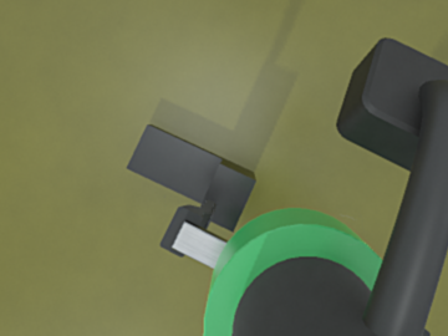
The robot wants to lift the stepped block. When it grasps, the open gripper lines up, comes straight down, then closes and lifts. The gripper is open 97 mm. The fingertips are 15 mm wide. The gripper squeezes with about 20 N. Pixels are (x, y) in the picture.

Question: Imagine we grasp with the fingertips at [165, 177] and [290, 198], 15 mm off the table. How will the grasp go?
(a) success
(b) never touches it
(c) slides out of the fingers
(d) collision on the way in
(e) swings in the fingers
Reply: a
